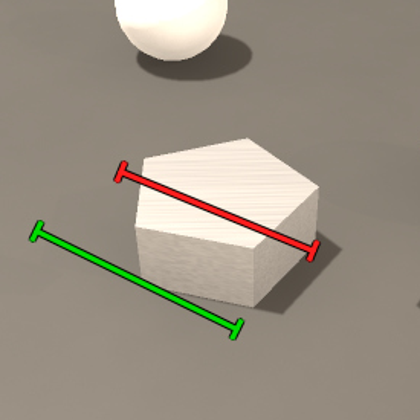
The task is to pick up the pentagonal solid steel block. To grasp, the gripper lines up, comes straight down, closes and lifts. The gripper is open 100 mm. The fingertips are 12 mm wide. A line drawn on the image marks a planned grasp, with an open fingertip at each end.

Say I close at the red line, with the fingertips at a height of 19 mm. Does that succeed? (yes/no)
yes
